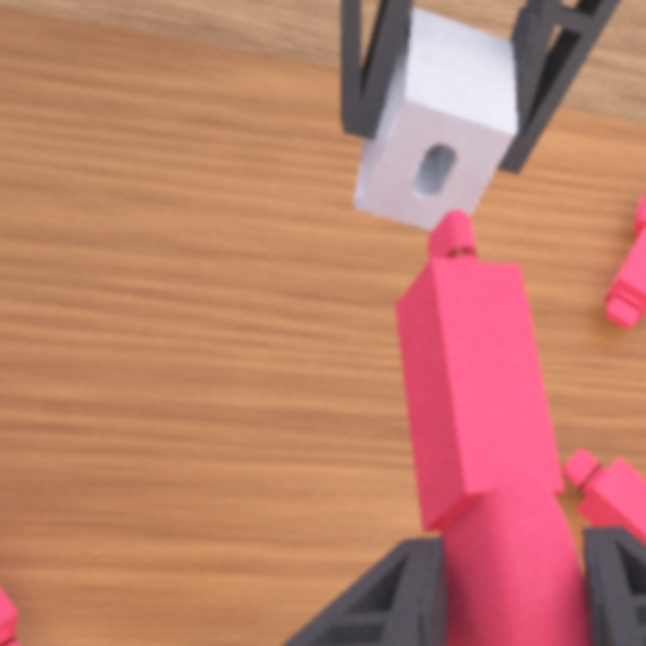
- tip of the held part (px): [447, 225]
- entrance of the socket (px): [433, 171]
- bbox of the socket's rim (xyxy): [411, 145, 455, 197]
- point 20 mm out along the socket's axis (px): [428, 268]
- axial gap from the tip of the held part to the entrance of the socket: 9.6 mm
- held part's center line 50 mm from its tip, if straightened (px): [436, 545]
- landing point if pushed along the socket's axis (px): [449, 181]

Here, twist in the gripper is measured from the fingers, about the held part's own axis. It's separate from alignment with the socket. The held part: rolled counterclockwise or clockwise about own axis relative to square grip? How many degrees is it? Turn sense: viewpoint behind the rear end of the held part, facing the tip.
clockwise, 28°

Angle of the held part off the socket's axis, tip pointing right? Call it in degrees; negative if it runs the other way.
-9

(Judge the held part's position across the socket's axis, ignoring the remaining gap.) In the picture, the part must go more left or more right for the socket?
More left

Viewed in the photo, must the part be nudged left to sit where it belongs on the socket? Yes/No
Yes

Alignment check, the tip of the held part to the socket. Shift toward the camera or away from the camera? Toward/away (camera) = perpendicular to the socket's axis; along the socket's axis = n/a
toward

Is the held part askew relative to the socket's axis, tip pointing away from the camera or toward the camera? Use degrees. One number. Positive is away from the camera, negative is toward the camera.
-16

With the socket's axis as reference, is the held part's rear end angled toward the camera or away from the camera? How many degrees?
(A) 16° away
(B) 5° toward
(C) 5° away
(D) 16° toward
A

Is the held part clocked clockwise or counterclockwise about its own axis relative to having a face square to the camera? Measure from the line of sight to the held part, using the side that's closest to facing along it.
clockwise
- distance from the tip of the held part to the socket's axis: 2.8 mm
